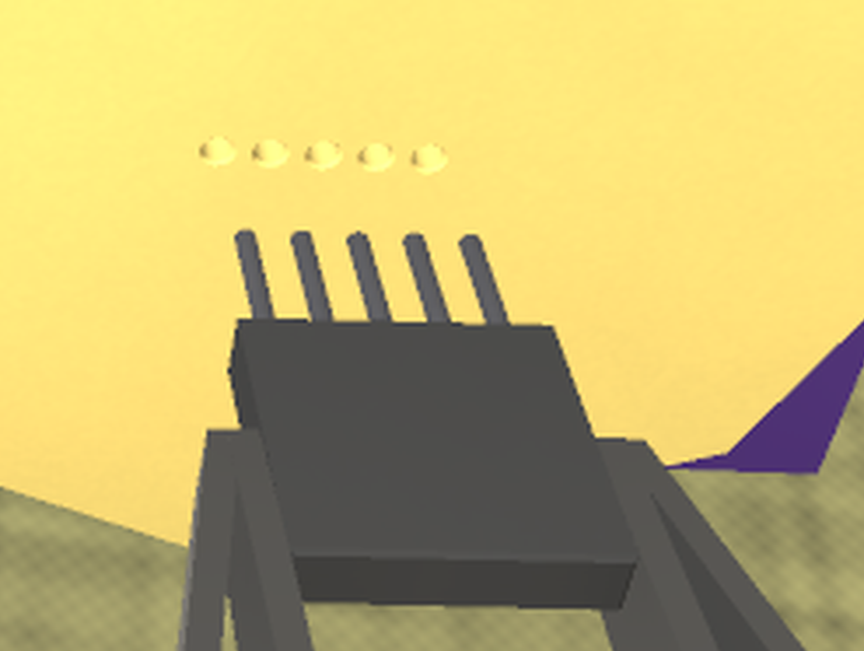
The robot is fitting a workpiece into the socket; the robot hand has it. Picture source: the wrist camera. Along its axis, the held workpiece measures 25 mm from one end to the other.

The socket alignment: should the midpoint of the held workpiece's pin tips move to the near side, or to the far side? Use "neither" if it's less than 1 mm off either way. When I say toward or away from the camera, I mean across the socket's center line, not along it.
far side
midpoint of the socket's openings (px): [323, 155]
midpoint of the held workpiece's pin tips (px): [357, 239]
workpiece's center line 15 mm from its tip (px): [414, 434]
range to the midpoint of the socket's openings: 15.8 cm
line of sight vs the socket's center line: 45°
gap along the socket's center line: 9 mm
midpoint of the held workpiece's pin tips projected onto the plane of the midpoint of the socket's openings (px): [328, 139]
